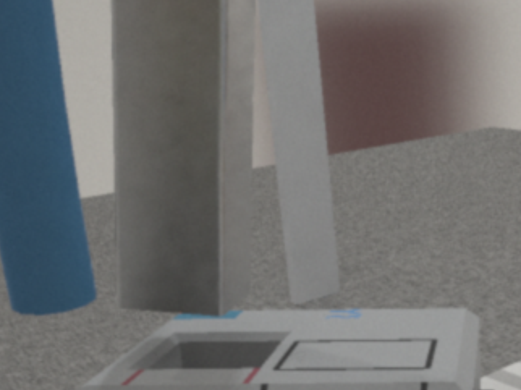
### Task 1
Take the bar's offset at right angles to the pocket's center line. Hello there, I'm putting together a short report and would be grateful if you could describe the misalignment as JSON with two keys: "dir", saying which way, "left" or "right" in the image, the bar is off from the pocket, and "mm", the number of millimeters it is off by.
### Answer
{"dir": "left", "mm": 2}

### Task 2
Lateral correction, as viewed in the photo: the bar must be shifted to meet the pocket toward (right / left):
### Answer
Right

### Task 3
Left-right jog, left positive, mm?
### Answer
-2 mm

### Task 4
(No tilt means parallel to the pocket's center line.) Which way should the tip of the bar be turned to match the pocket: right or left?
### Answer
Right

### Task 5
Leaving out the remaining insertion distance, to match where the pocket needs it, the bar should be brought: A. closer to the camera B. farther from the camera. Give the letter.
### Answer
A
